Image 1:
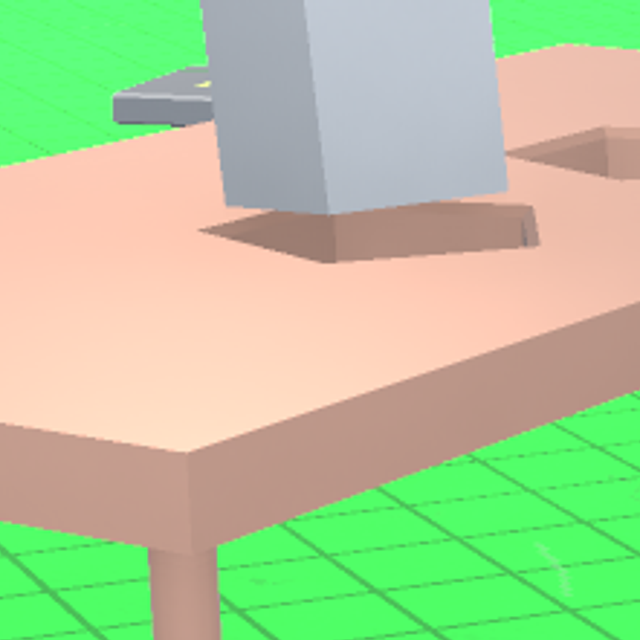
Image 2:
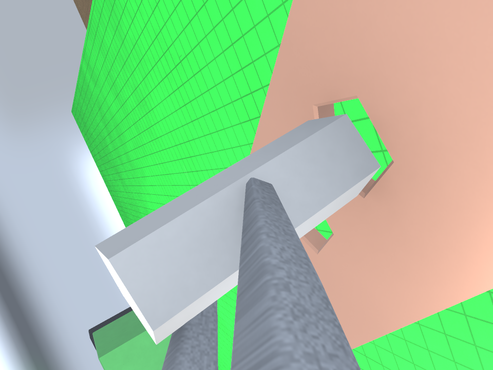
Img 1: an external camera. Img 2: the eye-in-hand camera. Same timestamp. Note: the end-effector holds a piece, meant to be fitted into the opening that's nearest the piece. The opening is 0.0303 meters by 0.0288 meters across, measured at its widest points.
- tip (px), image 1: [381, 192]
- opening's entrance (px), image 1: [385, 227]
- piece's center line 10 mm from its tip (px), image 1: [369, 81]
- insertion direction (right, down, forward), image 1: [0.00, 0.93, 0.36]
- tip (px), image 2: [340, 153]
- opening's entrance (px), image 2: [347, 145]
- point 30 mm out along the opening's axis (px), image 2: [264, 187]
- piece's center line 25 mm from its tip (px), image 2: [276, 195]
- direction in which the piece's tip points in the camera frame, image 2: [0.77, -0.48, 0.41]
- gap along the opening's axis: 3.0 mm
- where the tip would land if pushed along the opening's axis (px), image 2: [348, 149]
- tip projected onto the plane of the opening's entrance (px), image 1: [382, 225]
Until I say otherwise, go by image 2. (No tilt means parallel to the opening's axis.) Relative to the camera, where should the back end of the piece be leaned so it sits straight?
Away from the camera
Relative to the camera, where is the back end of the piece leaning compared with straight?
Toward the camera
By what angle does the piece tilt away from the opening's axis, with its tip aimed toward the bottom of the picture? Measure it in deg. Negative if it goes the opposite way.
-5
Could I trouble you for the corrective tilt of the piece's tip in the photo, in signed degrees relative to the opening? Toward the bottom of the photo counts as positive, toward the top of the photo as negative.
+5°
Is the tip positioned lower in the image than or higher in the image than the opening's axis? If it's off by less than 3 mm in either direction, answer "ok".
ok
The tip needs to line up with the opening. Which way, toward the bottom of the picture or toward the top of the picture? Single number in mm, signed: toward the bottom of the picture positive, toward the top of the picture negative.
-1.2
